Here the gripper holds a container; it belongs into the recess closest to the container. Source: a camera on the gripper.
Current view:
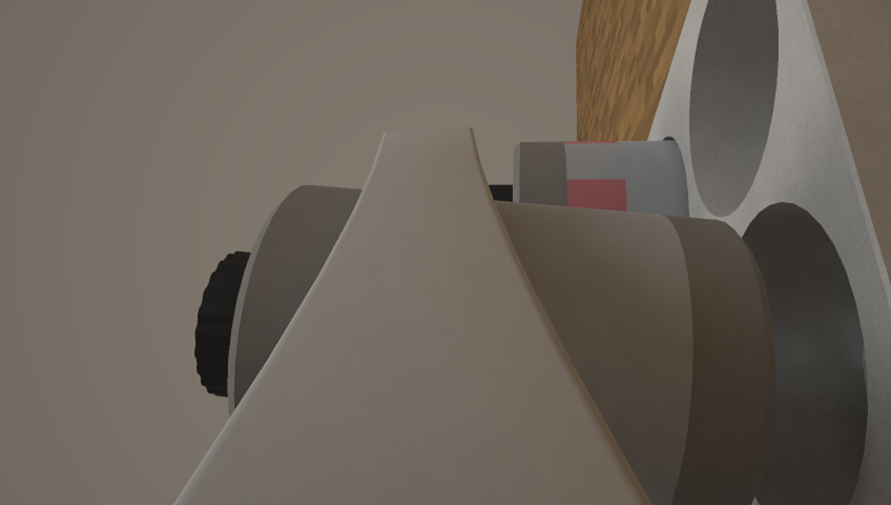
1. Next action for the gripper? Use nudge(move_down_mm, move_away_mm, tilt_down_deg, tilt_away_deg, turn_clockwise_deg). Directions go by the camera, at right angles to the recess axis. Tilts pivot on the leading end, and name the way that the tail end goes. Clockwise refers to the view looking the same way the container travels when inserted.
nudge(-2.6, 2.7, 4, 2, 0)
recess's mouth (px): (776, 363)
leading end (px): (709, 375)
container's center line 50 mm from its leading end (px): (441, 345)
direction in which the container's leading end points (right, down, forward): [0.99, 0.09, -0.10]
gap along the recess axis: 12.7 mm
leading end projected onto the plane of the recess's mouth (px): (783, 378)
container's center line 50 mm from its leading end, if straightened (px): (441, 364)
